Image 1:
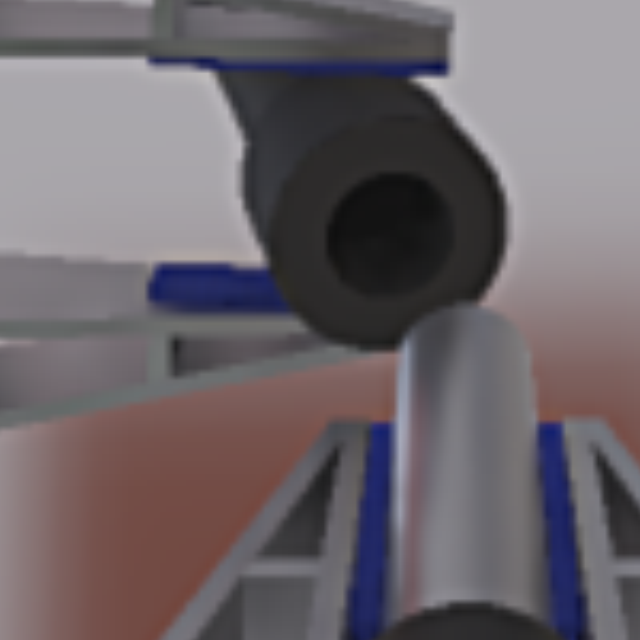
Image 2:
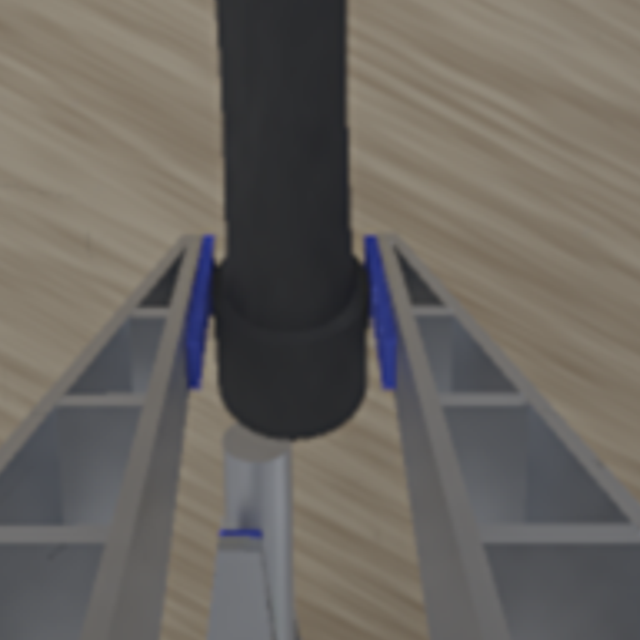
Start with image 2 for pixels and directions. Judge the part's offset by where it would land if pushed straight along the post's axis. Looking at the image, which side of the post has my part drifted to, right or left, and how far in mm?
Right, 4.8 mm

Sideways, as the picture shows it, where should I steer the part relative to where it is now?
Further left

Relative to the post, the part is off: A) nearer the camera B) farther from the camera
A

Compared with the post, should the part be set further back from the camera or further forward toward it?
Further back

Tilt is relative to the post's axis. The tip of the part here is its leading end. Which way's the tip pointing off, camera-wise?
Away from the camera.

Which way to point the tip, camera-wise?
Toward the camera.

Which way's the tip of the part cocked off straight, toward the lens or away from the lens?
Away
